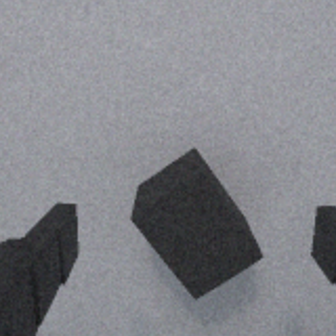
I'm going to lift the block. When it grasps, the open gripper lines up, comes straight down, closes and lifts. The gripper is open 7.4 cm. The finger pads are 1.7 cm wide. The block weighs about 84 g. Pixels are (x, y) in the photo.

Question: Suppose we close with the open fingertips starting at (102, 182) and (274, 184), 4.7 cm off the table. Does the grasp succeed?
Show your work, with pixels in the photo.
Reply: Way in: clear.
The fingers overlap it by 0.4 cm from their tips.
They meet a corner or a slope.
That's too steep for friction to hold.
Answer: No.
